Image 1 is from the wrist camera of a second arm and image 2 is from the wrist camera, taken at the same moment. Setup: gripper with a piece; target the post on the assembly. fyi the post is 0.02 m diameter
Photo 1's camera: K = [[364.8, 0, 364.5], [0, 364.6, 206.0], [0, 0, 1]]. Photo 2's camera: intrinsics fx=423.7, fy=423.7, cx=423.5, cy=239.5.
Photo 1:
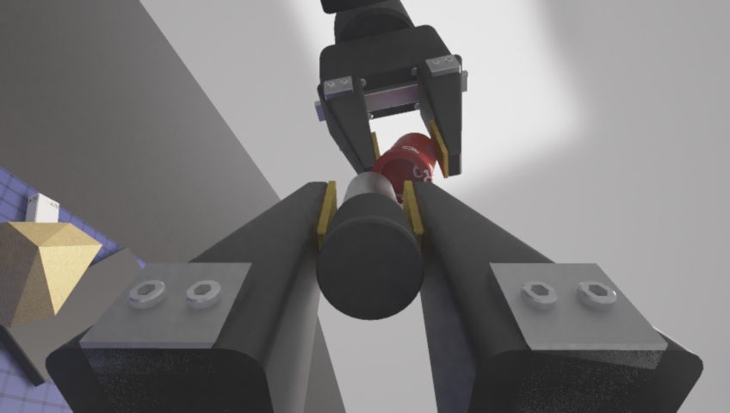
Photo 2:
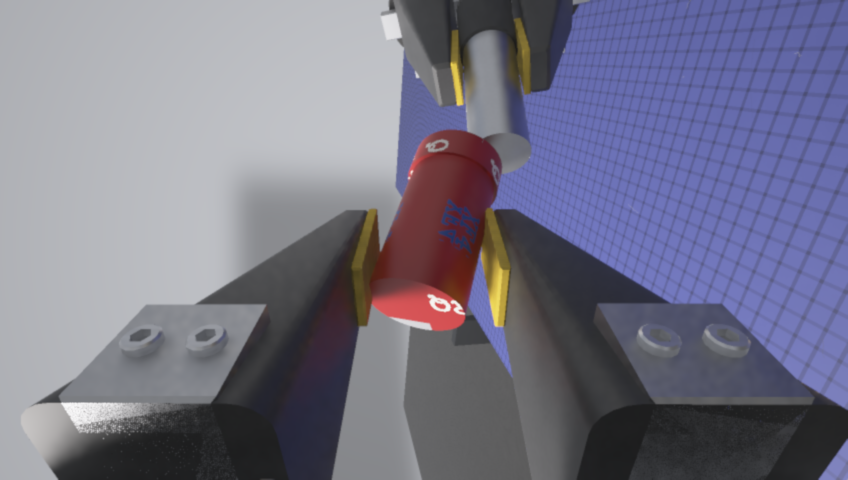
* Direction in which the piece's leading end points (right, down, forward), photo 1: [-0.25, 0.35, -0.90]
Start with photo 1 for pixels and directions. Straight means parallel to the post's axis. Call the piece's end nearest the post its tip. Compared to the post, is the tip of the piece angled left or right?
Left.
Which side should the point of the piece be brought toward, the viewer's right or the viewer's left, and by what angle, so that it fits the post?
The viewer's right, 13.4°
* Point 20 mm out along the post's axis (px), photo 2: (505, 205)
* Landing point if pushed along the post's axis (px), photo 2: (458, 150)
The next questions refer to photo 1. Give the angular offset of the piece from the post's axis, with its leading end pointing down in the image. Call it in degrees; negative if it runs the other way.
7.9
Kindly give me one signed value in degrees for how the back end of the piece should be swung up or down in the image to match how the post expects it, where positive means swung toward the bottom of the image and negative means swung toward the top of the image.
+7.9°
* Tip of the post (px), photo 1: (369, 195)
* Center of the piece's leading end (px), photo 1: (399, 181)
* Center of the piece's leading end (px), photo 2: (458, 163)
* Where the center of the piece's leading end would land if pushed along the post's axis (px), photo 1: (401, 183)
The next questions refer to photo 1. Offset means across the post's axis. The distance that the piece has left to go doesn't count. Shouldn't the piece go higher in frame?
No
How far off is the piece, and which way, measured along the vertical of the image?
4.9 mm toward the top
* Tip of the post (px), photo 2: (500, 154)
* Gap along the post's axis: 5.5 mm
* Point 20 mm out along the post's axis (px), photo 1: (369, 186)
